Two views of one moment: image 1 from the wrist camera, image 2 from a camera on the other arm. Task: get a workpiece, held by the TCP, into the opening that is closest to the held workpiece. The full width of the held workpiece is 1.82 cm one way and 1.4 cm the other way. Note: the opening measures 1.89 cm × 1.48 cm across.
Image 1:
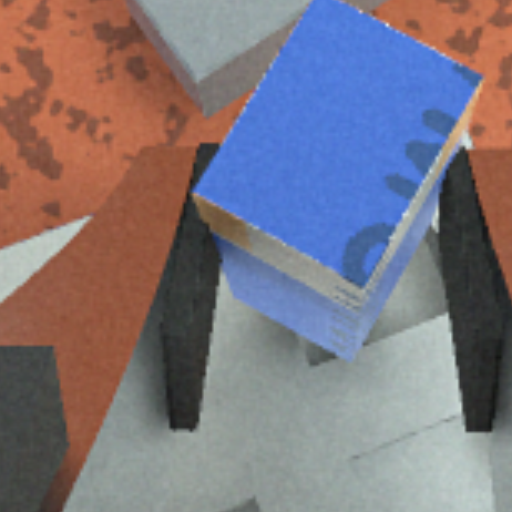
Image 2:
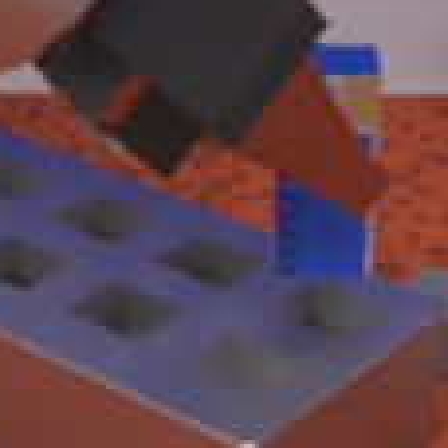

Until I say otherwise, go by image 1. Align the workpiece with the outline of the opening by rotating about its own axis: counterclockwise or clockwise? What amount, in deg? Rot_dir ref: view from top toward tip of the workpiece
clockwise, 38°
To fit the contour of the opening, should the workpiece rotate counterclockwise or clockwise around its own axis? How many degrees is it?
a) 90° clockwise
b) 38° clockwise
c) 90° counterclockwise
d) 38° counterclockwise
b
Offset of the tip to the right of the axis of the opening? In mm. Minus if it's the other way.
-3.3
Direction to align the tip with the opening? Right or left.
right
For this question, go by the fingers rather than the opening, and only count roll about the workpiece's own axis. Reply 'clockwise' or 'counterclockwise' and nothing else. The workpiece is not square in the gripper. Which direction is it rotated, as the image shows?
clockwise
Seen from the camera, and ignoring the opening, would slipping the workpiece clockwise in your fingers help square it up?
No
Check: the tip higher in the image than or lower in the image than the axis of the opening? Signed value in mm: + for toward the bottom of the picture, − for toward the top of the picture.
-0.2
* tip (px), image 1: (335, 255)
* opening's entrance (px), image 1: (364, 276)
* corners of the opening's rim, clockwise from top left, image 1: (262, 247), (416, 187), (467, 305), (310, 367)
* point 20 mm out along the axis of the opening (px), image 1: (371, 232)
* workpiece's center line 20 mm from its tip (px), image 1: (337, 204)
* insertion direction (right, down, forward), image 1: [-0.01, 0.21, 0.98]
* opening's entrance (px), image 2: (327, 309)
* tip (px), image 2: (320, 259)
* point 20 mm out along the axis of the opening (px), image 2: (331, 215)
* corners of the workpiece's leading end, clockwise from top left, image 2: (273, 240), (365, 242), (369, 277), (274, 276)
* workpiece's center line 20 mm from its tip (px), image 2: (324, 161)
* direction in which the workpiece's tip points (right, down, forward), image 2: [-0.04, 0.76, 0.65]
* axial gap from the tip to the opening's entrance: 9.3 mm
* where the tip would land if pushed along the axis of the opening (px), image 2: (319, 301)
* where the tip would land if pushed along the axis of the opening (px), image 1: (334, 274)
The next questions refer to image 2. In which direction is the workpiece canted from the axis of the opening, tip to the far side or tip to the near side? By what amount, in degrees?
0°
